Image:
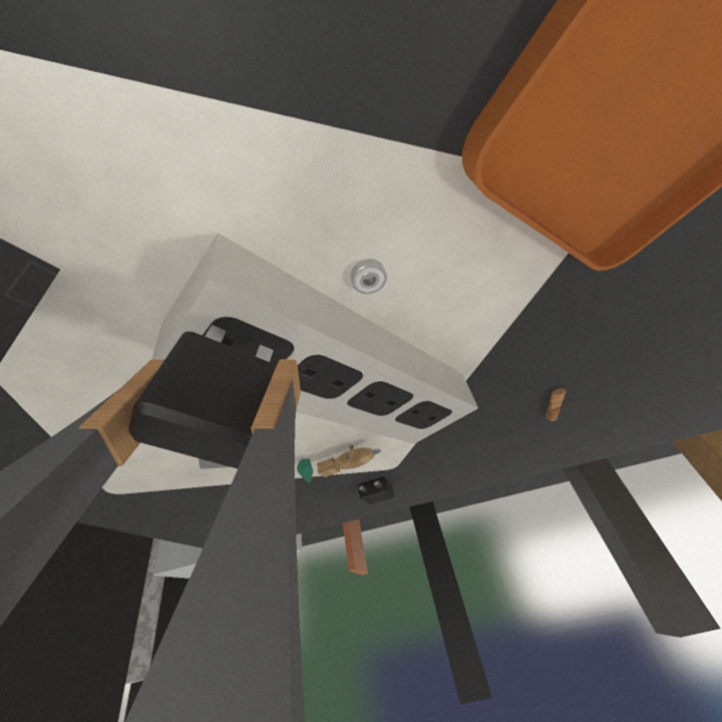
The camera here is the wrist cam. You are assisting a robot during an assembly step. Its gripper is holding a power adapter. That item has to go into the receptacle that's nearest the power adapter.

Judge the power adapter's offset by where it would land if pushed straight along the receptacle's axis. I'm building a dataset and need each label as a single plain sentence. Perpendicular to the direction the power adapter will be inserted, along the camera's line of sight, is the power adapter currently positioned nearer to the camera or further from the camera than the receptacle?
It is positioned nearer to the camera.
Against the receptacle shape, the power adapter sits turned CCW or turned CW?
CCW
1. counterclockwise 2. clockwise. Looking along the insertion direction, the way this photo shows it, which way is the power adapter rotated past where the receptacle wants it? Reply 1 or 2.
1
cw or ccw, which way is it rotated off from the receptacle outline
ccw
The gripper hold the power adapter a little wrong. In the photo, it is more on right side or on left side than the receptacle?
Left side
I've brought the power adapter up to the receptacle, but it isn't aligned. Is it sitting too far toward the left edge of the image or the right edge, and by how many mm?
The left edge, 1.8 mm
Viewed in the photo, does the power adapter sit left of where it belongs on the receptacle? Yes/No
Yes
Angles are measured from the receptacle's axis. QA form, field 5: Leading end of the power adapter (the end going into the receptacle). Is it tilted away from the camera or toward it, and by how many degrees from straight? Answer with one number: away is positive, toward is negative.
7°
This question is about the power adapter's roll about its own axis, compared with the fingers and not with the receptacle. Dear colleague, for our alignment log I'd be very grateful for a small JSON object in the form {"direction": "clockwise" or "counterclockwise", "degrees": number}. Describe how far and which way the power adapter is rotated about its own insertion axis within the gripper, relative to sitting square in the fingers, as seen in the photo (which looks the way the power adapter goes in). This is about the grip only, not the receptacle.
{"direction": "clockwise", "degrees": 31}
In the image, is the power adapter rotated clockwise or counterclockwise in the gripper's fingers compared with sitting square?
clockwise
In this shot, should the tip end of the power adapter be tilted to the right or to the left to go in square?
It should be tilted to the left.
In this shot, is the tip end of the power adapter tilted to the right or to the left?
It's tilted to the right.
